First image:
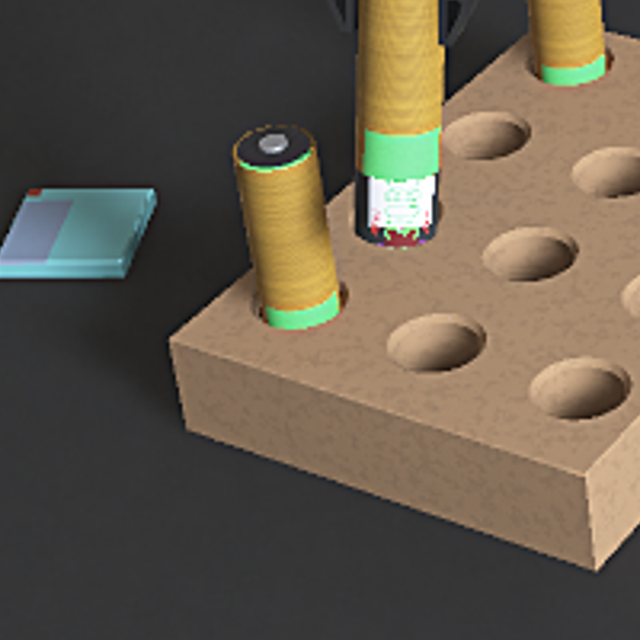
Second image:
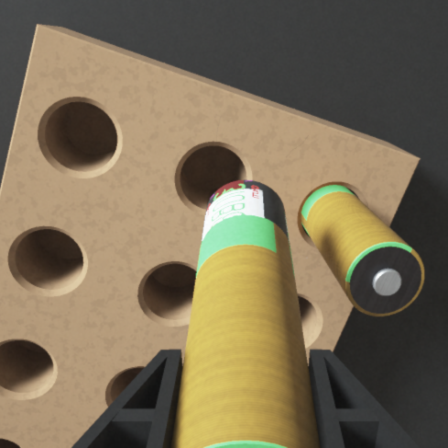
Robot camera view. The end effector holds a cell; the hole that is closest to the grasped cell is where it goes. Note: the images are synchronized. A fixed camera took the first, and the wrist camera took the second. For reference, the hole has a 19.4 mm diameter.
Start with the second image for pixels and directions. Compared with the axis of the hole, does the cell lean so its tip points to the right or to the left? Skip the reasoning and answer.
right
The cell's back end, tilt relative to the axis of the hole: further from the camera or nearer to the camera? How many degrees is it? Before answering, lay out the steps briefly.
Tip at (245, 215)
50 mm back along its center line: (245, 390)
If it were straight, that would be at (286, 339)
The difference has a component of 43.0 px further from the camera
At about 6.14 px/mm, that's 43.0 / 6.14 = 7.0 mm
Its back end leans asin(7.0 / 50) = 8° that way, so its tip points nearer to the camera
=> 8° further
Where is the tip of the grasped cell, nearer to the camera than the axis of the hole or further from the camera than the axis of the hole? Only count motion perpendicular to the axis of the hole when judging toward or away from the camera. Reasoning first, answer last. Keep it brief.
The second image: tip at (245, 215), hole at (213, 180)
The first image: tip at (395, 230), hole at (436, 343)
Let g be the gap along the axis, d the offset away from the second image's camera, and s the offset to the right in the second image
s ≈ 5.6 mm
In the second image it looks 9.2 mm out along the axis: 0.27 g + 0.96 d - 0.07 s = 9.2
In the first image it looks 25.6 mm out along the axis: 0.81 g + 0.58 d + 0.07 s = 25.6
Solving: g = 30.0 mm, d = 1.6 mm
=> further
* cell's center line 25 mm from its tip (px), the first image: (398, 125)
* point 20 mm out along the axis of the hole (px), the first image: (426, 269)
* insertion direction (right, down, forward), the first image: [0.07, 0.82, 0.56]
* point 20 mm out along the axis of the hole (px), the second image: (217, 201)
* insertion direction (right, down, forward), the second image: [-0.11, -0.30, 0.95]
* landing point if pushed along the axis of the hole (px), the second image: (234, 180)
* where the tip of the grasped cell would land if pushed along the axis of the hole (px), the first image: (411, 340)
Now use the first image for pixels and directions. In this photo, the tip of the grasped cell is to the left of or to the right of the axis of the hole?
left
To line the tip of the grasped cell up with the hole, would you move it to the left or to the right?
right
